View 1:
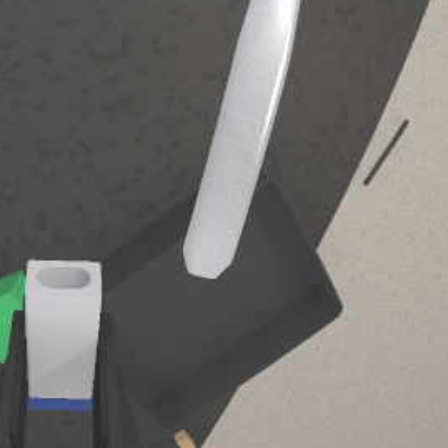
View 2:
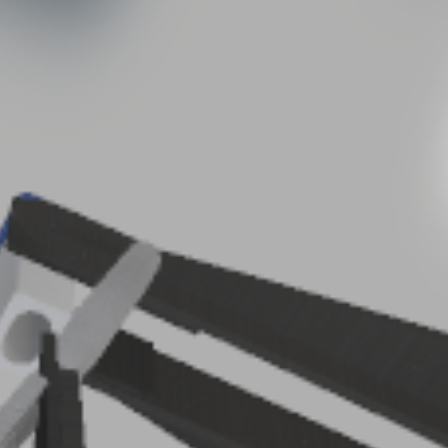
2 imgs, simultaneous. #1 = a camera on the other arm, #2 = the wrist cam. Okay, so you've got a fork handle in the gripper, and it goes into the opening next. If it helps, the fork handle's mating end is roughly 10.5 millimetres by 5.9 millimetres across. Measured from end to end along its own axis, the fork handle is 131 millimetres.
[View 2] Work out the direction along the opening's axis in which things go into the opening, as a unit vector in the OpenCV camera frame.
[0.06, -0.58, 0.81]
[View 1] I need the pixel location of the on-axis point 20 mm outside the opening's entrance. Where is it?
[66, 201]
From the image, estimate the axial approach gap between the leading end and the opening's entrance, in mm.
9.8
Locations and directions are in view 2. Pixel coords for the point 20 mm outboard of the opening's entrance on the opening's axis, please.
[21, 399]
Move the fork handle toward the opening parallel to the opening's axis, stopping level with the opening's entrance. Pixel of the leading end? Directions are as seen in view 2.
[138, 238]
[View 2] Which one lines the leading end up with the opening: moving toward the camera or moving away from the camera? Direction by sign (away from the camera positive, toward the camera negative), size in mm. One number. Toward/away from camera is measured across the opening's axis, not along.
21.1
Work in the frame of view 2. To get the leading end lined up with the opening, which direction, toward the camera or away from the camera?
away
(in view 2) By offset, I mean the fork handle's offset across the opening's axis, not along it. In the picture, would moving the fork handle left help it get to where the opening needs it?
Yes
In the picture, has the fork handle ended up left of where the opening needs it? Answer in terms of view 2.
No
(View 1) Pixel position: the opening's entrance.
[63, 277]
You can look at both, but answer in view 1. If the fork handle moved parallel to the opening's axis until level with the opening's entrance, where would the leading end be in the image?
[193, 309]
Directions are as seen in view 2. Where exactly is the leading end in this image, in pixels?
[140, 265]
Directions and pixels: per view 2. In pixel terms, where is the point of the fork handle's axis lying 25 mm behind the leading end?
[115, 298]
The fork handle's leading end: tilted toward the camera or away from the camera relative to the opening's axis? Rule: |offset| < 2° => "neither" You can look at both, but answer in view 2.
away
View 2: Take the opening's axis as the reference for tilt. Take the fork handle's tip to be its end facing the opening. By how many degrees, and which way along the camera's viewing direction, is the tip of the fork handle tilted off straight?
17° away from the camera
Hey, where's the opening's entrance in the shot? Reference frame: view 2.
[26, 338]
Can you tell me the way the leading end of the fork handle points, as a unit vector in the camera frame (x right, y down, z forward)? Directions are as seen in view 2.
[0.26, -0.31, 0.91]
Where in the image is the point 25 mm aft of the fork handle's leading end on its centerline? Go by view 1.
[236, 155]
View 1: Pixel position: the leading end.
[201, 273]
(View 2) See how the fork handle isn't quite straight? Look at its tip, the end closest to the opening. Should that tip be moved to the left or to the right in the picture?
Left
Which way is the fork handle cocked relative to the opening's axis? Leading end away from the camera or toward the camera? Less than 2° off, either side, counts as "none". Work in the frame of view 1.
toward
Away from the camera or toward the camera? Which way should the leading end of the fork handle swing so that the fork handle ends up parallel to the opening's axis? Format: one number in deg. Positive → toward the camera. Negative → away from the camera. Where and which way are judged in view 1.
-19
